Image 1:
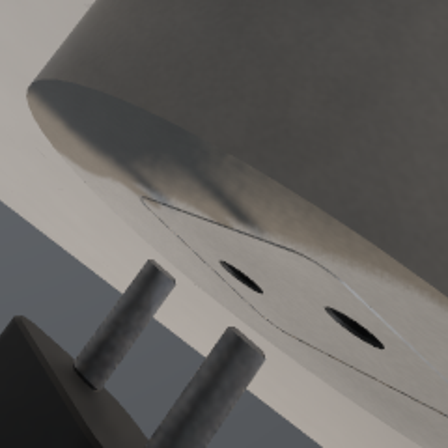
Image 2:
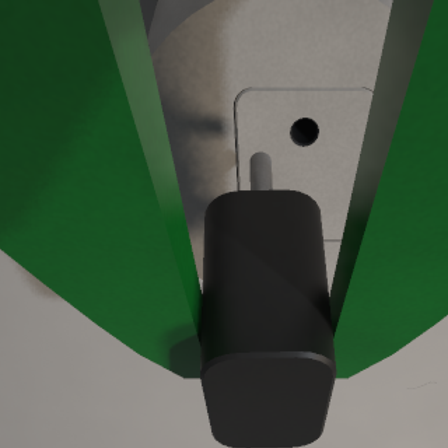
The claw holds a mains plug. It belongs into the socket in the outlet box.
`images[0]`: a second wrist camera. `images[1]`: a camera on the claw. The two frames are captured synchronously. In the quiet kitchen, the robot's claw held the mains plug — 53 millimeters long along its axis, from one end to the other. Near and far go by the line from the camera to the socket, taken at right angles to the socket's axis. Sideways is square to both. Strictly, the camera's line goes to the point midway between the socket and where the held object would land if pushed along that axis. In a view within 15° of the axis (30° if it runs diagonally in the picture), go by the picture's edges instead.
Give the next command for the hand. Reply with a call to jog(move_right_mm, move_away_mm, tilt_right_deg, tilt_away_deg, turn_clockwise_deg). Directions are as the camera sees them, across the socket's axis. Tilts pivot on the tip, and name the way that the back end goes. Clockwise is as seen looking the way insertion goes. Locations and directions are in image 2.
jog(9.3, -0.2, -1, -8, 0)
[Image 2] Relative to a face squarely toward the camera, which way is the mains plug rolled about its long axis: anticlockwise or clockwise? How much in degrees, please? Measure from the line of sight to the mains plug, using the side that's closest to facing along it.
Clockwise, 1°
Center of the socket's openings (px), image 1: [291, 299]
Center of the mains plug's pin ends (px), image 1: [202, 300]
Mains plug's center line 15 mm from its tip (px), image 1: [128, 404]
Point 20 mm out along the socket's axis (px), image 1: [207, 446]
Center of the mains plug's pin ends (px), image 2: [260, 197]
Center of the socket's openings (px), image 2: [302, 174]
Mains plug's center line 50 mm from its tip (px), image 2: [267, 397]
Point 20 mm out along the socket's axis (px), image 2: [305, 230]
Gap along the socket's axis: 7.8 mm
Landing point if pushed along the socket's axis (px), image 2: [261, 176]
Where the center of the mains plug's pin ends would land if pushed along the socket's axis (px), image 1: [234, 247]
